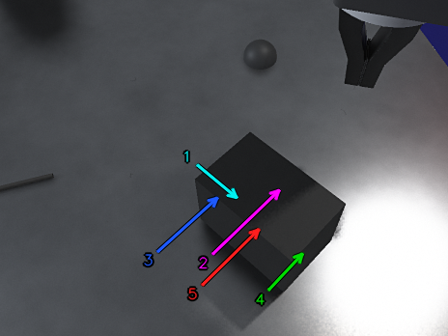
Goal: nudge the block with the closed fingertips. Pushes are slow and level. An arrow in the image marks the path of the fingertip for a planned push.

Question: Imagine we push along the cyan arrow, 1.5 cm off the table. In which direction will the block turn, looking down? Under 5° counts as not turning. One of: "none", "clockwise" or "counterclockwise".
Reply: none
